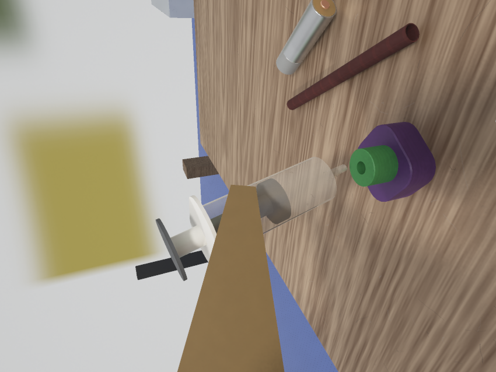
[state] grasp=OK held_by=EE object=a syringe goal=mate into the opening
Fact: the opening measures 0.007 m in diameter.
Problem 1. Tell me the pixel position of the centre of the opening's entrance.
(361, 167)
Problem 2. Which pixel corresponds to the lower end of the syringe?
(344, 167)
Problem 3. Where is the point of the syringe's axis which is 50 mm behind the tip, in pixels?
(263, 205)
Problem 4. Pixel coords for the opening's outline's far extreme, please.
(356, 168)
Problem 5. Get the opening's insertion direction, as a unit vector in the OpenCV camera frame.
[0.92, -0.17, 0.35]
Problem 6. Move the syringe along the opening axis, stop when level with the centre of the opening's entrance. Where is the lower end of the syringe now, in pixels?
(356, 165)
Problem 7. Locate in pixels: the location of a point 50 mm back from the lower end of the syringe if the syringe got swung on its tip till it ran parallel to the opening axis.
(256, 183)
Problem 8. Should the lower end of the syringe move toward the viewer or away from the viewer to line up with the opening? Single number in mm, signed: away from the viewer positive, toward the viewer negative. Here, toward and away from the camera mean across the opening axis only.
-3.2
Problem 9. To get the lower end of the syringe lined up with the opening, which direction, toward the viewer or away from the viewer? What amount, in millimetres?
toward, 3.2 mm
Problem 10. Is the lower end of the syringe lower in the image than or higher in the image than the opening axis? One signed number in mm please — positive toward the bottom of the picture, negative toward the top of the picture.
-1.7
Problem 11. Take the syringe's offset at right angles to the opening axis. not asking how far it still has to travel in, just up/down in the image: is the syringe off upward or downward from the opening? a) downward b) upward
b
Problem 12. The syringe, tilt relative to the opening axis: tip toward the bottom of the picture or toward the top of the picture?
up
